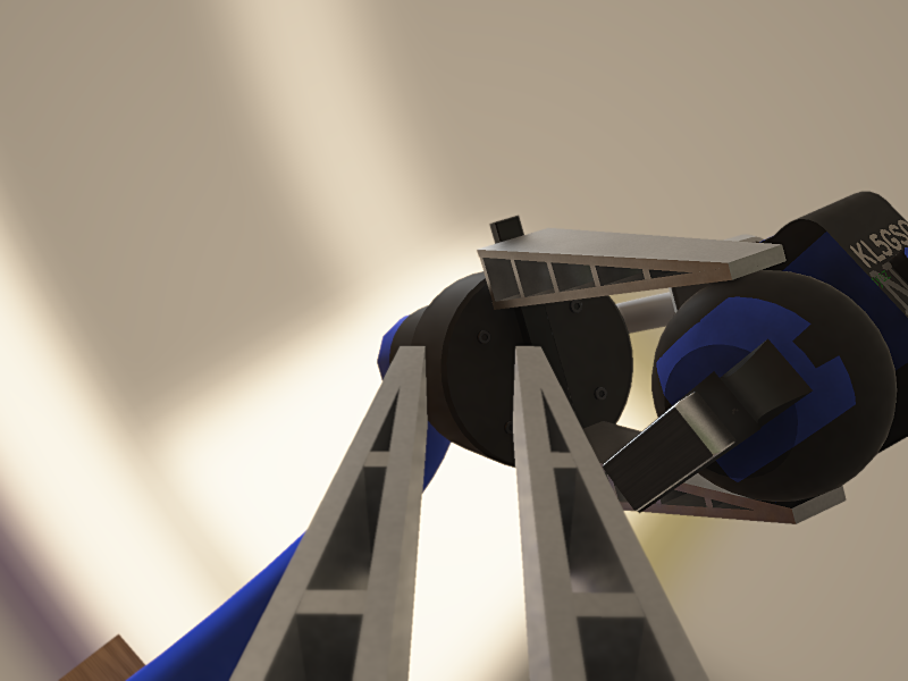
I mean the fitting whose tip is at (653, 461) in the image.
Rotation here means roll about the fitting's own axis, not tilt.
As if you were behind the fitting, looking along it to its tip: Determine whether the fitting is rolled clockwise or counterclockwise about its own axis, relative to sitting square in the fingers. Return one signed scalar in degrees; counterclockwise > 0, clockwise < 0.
-29

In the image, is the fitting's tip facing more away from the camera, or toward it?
Toward
